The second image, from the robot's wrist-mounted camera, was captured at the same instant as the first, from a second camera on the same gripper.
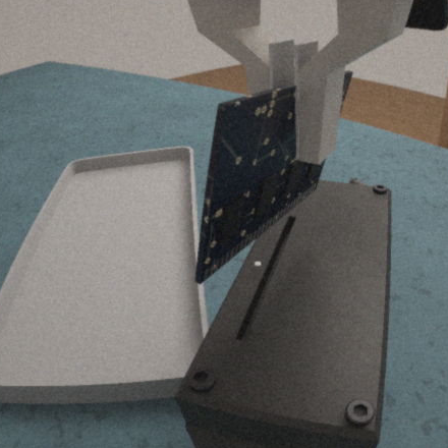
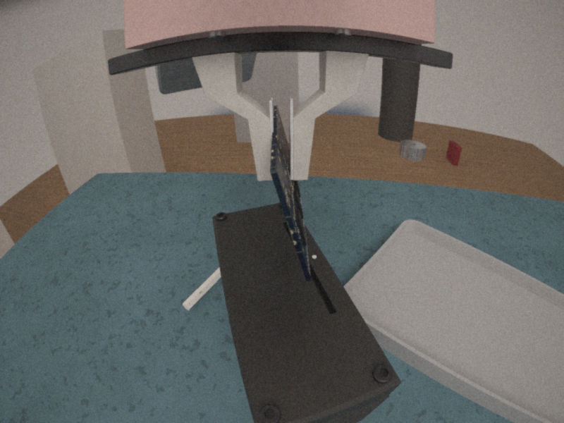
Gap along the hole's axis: 17.8 mm
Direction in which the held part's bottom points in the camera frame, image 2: [0.26, 0.76, 0.59]
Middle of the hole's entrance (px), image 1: [271, 266]
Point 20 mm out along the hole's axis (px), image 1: [270, 214]
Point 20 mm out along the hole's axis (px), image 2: [305, 224]

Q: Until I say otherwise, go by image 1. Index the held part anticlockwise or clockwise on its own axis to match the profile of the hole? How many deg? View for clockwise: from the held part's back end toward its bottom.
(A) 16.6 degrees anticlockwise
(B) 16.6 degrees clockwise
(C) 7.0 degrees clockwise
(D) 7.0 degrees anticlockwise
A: A

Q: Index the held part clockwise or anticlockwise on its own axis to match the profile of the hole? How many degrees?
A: Anticlockwise, 16.6 degrees
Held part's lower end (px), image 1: [267, 227]
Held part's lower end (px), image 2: [302, 223]

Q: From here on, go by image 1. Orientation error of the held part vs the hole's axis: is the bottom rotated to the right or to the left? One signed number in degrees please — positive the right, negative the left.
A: -12.4

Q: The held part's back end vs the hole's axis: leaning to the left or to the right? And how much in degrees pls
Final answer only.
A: Right, 12.4 degrees
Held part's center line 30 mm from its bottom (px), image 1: [291, 132]
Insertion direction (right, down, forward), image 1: [-0.02, 0.86, 0.51]
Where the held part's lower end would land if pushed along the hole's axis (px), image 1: [268, 273]

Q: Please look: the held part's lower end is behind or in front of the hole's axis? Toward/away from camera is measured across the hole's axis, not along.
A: In front

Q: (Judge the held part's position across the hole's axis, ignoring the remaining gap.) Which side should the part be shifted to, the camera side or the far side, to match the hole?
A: The far side, 3.5 mm.

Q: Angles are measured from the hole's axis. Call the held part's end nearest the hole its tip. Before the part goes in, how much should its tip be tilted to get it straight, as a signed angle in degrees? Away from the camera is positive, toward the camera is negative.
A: -4.2°

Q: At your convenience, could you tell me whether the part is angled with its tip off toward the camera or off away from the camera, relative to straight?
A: Away
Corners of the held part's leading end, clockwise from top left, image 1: [197, 279], [310, 189], [314, 191], [202, 283]
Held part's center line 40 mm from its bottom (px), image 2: [277, 136]
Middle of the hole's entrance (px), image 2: [305, 259]

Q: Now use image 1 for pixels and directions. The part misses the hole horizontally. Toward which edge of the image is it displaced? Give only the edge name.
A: left

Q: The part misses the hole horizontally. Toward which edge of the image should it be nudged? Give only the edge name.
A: right
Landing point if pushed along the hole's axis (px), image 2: [302, 254]
